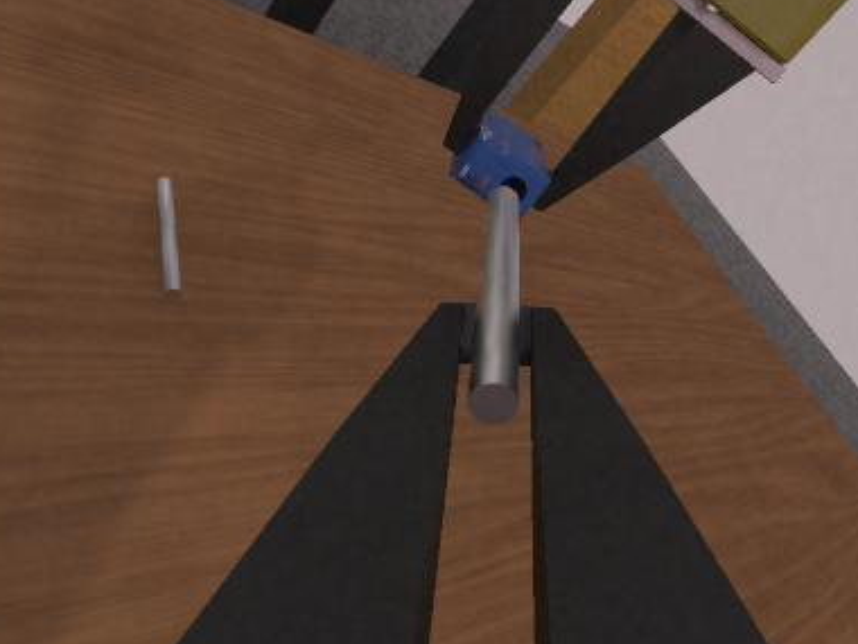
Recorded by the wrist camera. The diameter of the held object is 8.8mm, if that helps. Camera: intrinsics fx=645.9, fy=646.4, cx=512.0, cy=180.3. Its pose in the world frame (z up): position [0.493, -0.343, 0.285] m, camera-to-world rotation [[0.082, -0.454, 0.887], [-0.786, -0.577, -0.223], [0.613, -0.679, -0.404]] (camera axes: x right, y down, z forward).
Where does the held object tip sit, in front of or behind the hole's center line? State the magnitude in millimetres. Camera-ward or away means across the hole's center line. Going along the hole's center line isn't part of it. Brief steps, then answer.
Tip at (503, 200), hole at (513, 189)
Gap along the axis ≈ 27.4 mm
Pushed straight in, it lands at (501, 170)
Its miss has a component of 20.2 px toward the viewer
Scale that way ≈ 2.91 px/mm
Offset = 20.2 / 2.91 = 6.9 mm
Answer: 6.9 mm in front
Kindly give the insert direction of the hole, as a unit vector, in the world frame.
[0.98, 0.00, -0.18]
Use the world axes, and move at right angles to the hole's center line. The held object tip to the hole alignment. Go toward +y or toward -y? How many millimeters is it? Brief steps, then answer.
Move to the right ≈ 3.2 mm, along [0.12, -0.75, 0.65]
Move away from the viewer ≈ 7.0 mm, along [-0.13, -0.66, -0.74]
y: 3.2 × -0.75 + 7.0 × -0.66 = -7.0 mm
Answer: 7.0 mm -y
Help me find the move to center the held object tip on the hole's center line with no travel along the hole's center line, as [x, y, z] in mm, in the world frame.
[-0.5, -7.0, -3.0]
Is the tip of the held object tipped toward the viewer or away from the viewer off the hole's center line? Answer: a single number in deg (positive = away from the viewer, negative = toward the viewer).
-4
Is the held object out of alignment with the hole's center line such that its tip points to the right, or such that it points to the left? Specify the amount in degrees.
2 degrees right
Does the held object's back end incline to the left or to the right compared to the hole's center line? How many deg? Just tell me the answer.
2 degrees left
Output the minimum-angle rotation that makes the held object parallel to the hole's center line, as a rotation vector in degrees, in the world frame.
[0, 4, -1]
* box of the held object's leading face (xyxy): [487, 186, 518, 214]
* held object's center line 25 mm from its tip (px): (501, 242)
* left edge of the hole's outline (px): (498, 190)
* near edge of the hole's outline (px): (512, 176)
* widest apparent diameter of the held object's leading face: 31 px
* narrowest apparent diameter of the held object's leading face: 28 px
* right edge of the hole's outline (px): (527, 189)
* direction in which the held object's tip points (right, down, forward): [0.01, -0.39, 0.92]
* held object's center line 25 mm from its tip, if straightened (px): (504, 236)
